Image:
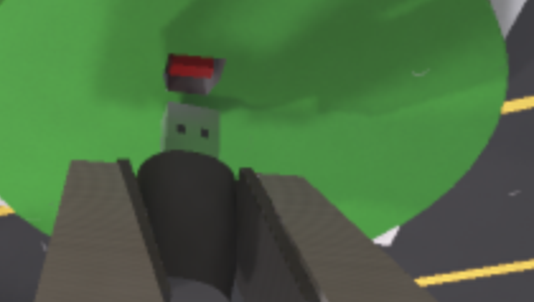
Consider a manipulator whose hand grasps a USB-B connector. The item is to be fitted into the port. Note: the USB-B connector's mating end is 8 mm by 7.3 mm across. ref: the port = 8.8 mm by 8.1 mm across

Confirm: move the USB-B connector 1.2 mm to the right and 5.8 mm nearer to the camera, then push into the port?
Not yet. Tilt the USB-B connector's back end 5 degrees to the right, pivoting on its tip. Then make that move, and push it straight in.

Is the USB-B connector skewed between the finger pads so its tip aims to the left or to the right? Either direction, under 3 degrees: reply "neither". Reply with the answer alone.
Right

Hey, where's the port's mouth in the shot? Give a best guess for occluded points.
(192,75)

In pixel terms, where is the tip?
(188,120)

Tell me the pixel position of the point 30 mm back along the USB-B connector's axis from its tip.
(181,275)

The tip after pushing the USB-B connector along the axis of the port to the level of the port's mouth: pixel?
(186,101)
